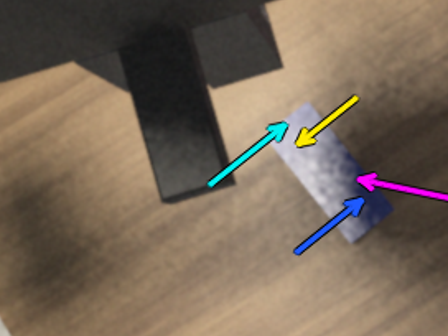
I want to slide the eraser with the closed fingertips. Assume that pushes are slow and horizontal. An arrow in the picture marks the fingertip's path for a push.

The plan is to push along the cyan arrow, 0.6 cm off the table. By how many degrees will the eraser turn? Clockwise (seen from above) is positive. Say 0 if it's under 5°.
24
